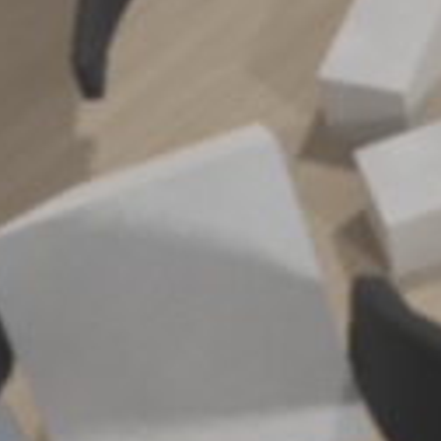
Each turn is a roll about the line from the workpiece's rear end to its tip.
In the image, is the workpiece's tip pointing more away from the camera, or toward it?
away

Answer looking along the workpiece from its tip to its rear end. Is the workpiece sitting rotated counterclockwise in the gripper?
no

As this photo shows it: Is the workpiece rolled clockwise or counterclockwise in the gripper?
counterclockwise
